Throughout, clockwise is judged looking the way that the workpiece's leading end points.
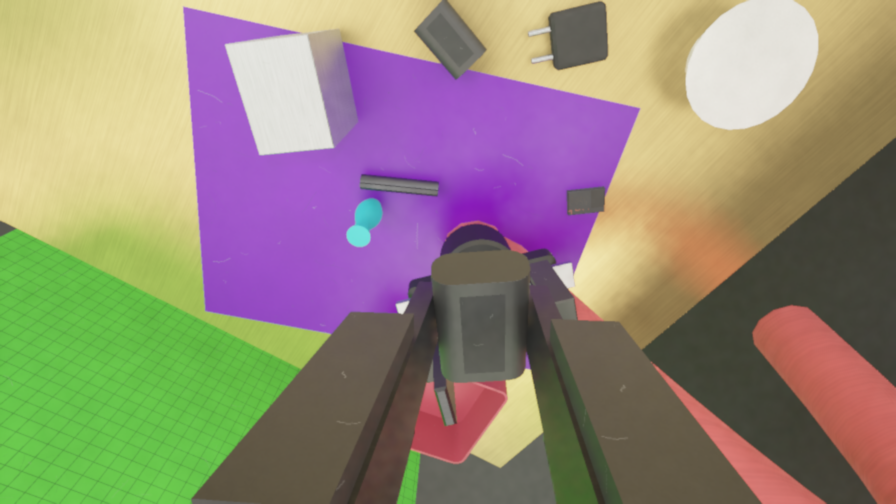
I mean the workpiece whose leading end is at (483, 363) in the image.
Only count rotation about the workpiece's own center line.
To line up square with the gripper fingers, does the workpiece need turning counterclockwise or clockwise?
clockwise
